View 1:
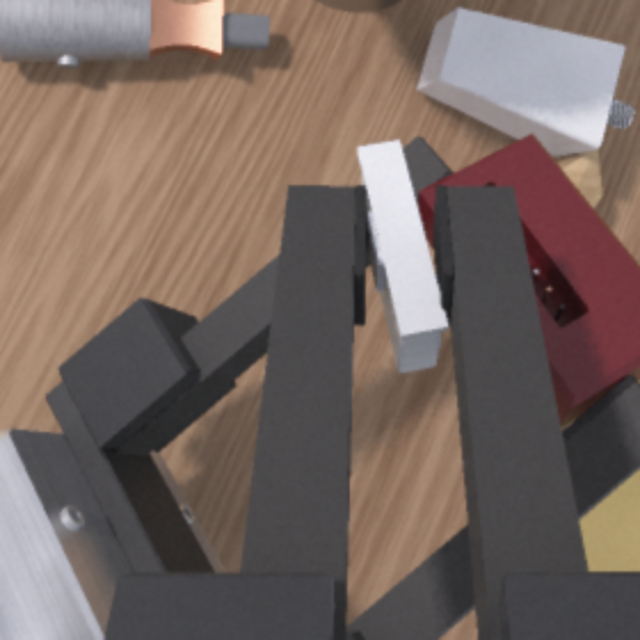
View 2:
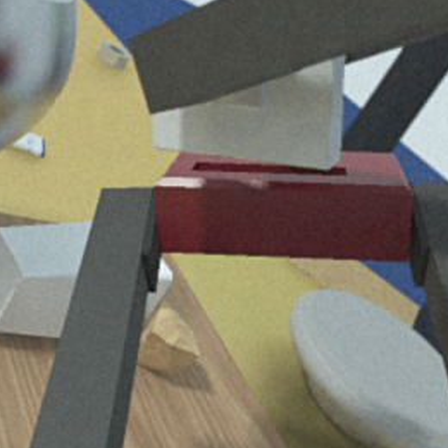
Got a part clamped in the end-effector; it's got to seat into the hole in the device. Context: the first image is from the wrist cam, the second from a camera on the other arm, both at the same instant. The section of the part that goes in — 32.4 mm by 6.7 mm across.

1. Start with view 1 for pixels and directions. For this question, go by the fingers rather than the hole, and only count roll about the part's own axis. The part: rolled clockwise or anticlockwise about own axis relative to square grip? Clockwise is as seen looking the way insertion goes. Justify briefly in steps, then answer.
Across its leading end, its midline runs from (378, 287) to (415, 280)
Square in the fingers, that would run from (378, 283) to (415, 283)
So it's rolled about 12° anticlockwise
=> Anticlockwise
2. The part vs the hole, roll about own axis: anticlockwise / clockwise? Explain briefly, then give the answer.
Across its leading end, its midline runs from (378, 287) to (415, 280)
Matched to the hole, that would run from (380, 292) to (413, 274)
So it's rolled about 19° clockwise
=> Clockwise
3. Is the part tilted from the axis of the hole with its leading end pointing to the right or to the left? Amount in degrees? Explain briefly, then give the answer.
Leading end at (397, 283)
10 mm back along its center line: (398, 258)
If it were straight, that would be at (398, 258)
The difference has a component of 0.0 px to the right
At about 5.94 px/mm, that's 0.0 / 5.94 = 0.0 mm
Its rear end leans asin(0.0 / 10) = 0° that way
=> 0°
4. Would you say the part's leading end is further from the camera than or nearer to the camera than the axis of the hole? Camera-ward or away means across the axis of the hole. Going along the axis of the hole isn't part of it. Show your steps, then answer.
View 1: leading end at (397, 283), hole at (525, 251)
View 2: leading end at (244, 154), hole at (269, 168)
Let g be the gap along the axis, d the offset away from view 1's camera, and s the offset to the right in view 1
s ≈ -21.9 mm
In view 1 it looks -12.7 mm out along the axis: 0.47 g + 0.88 d + 0.12 s = -12.7
In view 2 it looks 2.4 mm out along the axis: 0.96 g + 0.2 d + 0.19 s = 2.4
Solving: g = 10.4 mm, d = -17.0 mm
=> Nearer
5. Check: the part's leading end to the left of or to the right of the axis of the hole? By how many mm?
21.9 mm left
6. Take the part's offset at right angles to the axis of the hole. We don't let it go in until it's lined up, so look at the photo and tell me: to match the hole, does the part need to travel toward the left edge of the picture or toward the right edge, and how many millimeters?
Toward the right edge, 21.9 mm
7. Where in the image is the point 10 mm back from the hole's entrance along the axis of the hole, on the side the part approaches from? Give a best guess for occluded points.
(533, 227)
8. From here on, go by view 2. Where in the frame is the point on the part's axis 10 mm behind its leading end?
(244, 96)
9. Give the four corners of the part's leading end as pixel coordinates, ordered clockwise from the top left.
(151, 148), (171, 140), (341, 160), (329, 170)
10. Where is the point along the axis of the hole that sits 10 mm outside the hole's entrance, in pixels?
(270, 123)
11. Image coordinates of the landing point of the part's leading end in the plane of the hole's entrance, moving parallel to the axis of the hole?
(243, 211)
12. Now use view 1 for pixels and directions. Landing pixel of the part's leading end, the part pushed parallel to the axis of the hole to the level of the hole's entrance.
(395, 306)
